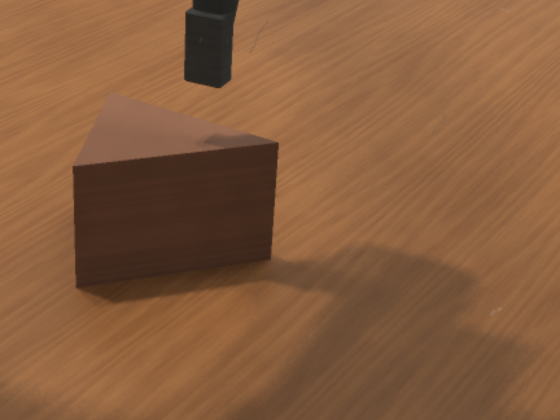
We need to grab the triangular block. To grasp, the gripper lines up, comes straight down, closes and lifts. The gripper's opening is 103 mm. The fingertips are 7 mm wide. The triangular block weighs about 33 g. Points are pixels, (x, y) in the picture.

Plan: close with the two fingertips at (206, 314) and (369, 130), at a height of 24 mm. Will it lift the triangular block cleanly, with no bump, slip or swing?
No
